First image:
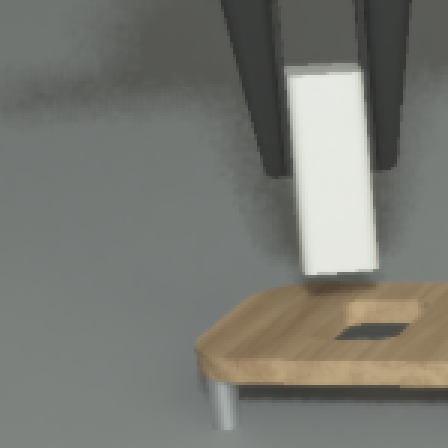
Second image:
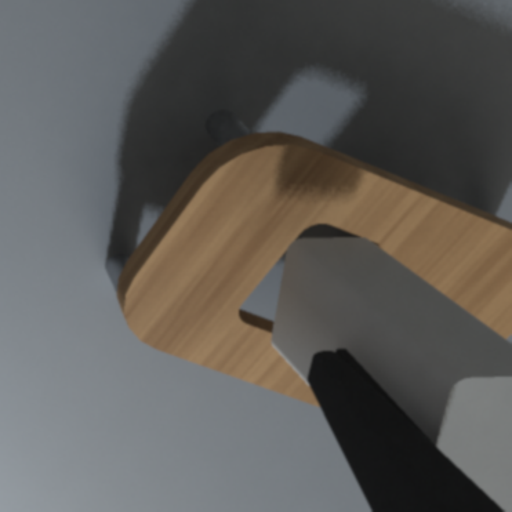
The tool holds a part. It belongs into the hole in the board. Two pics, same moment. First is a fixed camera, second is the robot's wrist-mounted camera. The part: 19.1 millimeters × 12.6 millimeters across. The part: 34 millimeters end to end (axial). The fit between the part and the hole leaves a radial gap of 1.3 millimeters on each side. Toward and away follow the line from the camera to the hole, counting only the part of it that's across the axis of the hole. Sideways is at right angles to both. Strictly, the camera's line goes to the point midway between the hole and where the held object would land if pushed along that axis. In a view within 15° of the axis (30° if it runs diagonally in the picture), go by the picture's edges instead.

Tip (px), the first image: [338, 264]
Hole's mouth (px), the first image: [370, 319]
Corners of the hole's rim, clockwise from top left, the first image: [305, 339], [349, 299], [433, 300], [392, 340]
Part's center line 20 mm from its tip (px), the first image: [328, 148]
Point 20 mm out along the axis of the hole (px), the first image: [357, 208]
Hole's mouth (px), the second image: [310, 284]
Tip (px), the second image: [320, 294]
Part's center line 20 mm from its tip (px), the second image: [410, 375]
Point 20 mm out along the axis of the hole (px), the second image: [379, 374]
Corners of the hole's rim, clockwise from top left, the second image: [312, 217], [393, 249], [307, 346], [230, 318]
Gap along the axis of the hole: 8.9 mm
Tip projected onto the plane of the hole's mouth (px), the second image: [292, 258]
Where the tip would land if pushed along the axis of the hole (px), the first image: [344, 313]

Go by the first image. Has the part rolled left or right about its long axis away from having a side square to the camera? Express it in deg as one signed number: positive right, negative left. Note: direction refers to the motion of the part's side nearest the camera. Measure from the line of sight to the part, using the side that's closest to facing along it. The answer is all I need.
2.4

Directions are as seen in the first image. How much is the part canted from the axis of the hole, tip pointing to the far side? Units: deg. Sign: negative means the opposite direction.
-8.6

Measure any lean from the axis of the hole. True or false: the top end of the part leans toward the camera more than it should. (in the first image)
False

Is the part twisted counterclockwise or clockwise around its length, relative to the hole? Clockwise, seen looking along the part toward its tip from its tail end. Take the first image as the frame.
Counterclockwise

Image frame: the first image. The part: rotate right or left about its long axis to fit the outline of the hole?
Left

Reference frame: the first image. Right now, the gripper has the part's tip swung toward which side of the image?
Left

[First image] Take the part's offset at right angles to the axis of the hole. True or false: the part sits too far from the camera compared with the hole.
True

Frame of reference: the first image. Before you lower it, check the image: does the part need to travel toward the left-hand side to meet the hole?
No

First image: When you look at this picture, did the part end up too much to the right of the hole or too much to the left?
left

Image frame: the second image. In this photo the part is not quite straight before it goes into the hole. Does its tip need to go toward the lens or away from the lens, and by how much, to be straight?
Toward the lens, 5.1°

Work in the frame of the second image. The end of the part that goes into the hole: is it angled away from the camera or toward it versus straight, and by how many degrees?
Away from the camera, 5.1°
